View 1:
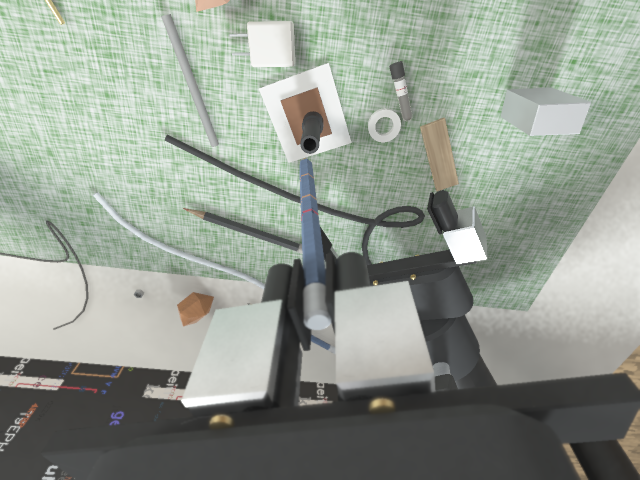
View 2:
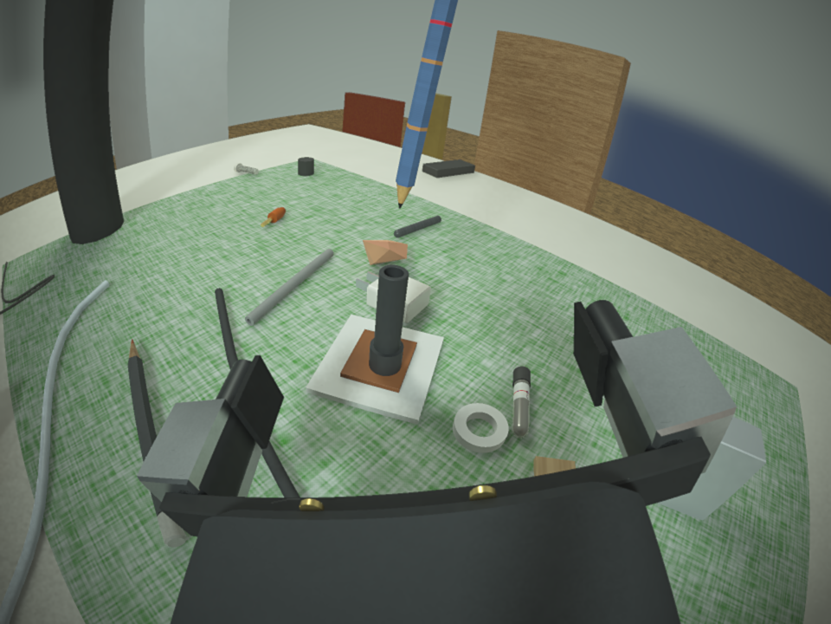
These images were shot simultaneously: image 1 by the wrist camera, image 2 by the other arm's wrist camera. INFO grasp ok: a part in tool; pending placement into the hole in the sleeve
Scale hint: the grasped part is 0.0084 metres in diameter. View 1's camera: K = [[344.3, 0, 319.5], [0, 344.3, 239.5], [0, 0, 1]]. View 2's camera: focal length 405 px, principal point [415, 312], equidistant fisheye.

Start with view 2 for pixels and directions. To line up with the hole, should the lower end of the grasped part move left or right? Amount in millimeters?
Right, 1 mm
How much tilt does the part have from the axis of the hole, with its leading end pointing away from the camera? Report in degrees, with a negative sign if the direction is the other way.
1
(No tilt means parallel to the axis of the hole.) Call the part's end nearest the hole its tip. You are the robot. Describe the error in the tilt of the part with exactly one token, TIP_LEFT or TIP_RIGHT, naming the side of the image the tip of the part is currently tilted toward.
TIP_LEFT
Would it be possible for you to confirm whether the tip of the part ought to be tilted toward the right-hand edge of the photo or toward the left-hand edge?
It ought to be tilted toward the right-hand edge.
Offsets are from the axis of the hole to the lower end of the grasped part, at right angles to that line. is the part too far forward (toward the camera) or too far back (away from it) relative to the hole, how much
too far back, 2 mm
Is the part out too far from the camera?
Yes
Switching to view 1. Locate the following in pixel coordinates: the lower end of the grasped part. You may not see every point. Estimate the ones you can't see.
[305, 158]
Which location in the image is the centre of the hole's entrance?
[309, 144]
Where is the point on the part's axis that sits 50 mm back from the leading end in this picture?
[307, 190]
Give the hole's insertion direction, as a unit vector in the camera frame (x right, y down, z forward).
[0.02, -0.56, 0.83]
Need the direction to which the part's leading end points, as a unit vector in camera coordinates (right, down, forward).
[-0.06, -0.54, 0.84]
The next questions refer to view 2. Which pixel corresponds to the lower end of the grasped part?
[399, 208]
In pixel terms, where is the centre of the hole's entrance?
[394, 272]
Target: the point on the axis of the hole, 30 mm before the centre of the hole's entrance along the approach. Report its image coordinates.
[400, 212]
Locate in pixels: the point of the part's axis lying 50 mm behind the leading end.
[424, 94]
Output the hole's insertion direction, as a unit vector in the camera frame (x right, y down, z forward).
[-0.12, 0.80, 0.59]
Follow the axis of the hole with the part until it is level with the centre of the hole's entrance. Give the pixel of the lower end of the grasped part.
[393, 269]
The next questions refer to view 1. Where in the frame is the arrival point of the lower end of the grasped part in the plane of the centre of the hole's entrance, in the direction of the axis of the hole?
[307, 142]
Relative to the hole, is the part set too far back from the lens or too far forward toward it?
Too far forward toward the lens, 1 mm.
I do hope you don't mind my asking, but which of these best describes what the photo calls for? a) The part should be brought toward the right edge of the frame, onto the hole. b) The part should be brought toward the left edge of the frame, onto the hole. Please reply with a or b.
a
